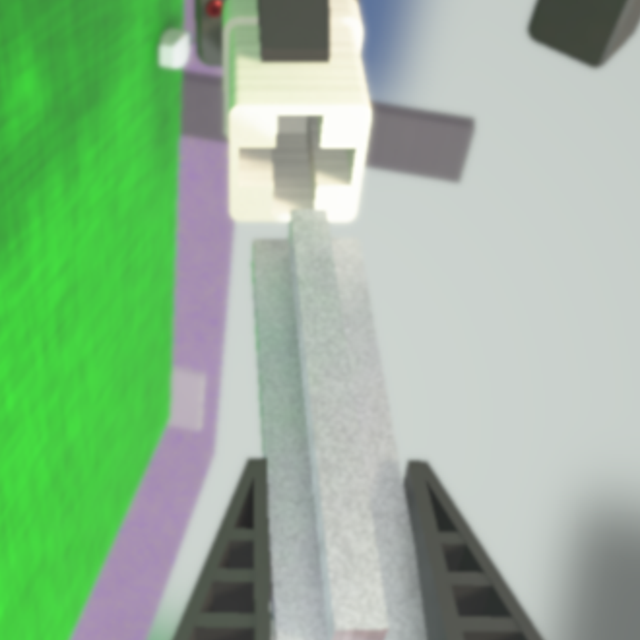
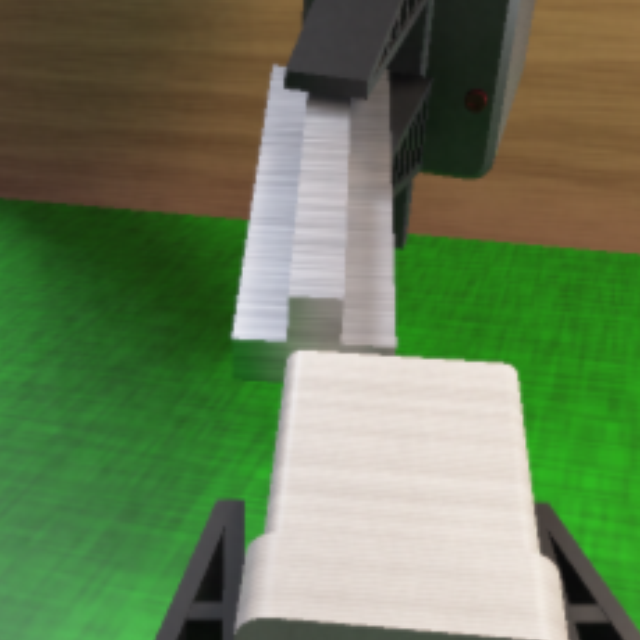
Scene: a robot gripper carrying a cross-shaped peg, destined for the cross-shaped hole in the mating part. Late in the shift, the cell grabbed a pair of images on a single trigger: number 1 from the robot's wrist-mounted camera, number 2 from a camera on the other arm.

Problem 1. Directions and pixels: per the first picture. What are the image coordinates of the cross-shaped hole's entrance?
(296, 167)
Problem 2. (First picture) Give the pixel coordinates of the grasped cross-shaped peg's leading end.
(304, 251)
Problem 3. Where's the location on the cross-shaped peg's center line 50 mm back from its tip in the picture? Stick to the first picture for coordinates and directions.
(328, 461)
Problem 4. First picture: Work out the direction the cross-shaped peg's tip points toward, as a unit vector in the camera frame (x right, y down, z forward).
[-0.03, -0.81, 0.59]
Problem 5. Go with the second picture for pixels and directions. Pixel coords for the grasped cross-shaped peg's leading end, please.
(312, 363)
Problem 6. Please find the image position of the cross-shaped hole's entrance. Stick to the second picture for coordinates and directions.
(392, 444)
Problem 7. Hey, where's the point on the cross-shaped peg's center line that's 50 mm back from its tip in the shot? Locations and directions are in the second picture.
(324, 173)
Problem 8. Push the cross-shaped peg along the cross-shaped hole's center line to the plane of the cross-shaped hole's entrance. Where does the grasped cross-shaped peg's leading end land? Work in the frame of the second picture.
(306, 428)
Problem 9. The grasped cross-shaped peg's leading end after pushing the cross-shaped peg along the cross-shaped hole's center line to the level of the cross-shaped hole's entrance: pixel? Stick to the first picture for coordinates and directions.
(300, 210)
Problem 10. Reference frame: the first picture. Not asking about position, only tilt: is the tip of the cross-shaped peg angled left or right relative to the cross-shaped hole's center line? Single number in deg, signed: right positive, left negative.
-1
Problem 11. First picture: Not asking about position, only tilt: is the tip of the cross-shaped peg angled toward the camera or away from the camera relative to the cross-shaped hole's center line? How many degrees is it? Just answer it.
Toward, 2°
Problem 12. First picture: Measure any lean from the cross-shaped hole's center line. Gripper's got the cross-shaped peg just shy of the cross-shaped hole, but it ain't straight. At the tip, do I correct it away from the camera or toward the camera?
Away
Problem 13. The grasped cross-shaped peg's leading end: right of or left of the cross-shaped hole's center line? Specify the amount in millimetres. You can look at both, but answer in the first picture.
Right, 0.1 mm
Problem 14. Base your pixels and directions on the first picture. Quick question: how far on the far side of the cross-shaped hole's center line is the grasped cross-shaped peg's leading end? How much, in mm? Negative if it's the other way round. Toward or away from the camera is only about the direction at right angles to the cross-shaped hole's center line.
10.7
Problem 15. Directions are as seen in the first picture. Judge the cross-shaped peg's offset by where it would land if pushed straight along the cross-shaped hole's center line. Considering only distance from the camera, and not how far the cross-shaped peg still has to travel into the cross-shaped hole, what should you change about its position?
Move it closer to the camera
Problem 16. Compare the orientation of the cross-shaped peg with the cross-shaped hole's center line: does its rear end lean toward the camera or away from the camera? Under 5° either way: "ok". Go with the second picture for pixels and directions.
ok
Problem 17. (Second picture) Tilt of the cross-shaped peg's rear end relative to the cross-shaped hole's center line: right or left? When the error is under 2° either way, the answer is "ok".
ok
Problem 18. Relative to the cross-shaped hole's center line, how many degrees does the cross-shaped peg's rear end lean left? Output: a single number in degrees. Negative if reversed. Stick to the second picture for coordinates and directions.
1
